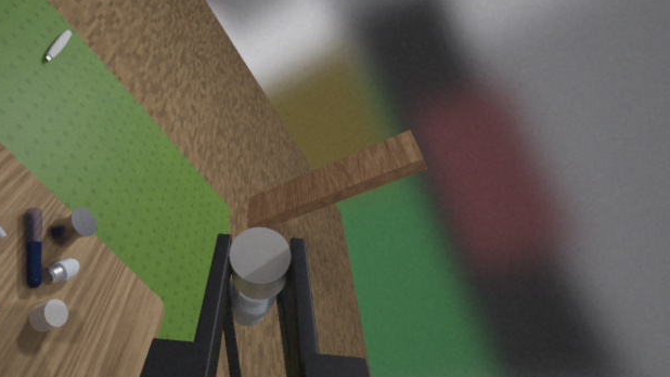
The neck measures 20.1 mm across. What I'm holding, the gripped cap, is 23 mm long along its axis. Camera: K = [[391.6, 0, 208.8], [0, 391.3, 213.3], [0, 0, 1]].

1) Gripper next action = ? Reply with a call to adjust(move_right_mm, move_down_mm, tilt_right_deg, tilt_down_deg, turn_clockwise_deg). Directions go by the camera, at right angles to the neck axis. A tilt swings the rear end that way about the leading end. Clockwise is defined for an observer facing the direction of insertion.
adjust(0.0, 0.1, 3, 8, 0)
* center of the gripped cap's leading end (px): (258, 273)
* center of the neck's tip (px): (255, 283)
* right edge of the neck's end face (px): (274, 282)
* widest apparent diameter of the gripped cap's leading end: 55 px
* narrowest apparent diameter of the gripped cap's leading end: 51 px
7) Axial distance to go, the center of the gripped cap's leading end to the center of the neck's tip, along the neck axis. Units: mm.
Can't tell exactly when looking along the axis: about 14 to 36 mm. A look from the side would help.
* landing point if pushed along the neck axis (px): (255, 282)
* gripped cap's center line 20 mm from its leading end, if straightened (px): (262, 263)
